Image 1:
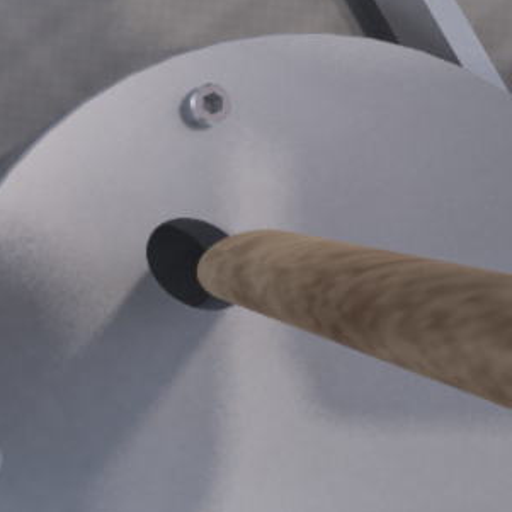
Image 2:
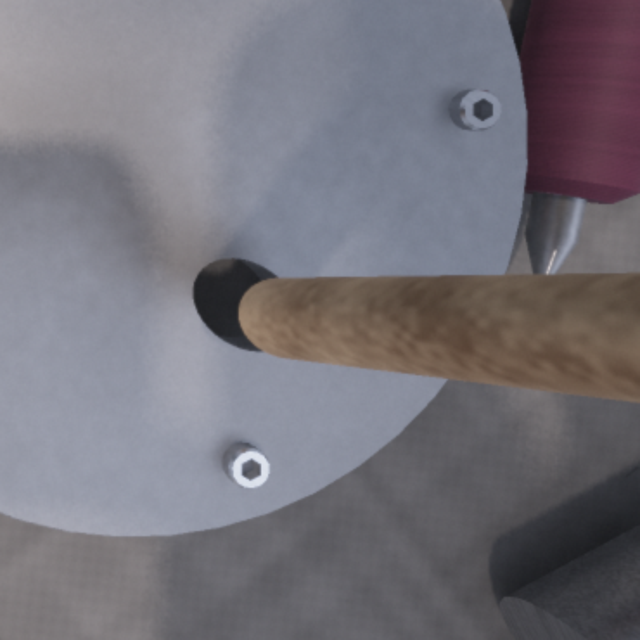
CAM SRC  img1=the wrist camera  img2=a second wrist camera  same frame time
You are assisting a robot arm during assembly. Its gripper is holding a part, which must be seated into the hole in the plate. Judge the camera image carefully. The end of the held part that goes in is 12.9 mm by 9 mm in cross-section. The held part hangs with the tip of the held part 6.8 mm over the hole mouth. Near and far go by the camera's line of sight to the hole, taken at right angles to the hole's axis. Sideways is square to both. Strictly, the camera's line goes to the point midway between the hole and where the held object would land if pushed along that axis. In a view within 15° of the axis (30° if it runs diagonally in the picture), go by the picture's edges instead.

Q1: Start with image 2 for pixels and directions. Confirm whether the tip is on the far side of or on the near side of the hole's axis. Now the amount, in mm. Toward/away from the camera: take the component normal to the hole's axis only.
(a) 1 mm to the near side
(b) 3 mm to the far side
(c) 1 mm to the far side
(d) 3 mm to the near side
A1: a
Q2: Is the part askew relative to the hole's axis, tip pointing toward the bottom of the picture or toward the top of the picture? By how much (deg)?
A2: Down, 18°
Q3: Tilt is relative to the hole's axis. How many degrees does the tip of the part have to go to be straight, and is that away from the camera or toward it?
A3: 3°, away from the camera
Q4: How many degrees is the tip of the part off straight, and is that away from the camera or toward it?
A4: 3°, toward the camera
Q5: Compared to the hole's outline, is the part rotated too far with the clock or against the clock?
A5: against
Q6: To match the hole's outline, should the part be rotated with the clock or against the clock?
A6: with
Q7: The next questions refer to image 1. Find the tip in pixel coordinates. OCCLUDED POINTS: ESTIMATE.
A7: (253, 265)
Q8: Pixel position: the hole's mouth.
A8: (198, 264)
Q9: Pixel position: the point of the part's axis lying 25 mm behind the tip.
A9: (482, 330)
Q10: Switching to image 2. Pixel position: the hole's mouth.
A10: (245, 305)
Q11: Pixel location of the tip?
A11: (281, 317)
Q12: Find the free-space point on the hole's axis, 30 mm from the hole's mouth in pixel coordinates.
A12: (518, 423)
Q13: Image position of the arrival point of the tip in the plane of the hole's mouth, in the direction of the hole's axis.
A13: (239, 299)
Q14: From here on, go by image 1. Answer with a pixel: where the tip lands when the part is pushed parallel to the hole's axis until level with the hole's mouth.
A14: (204, 269)
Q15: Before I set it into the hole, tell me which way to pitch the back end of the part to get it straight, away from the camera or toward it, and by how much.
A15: Away from the camera by 11°
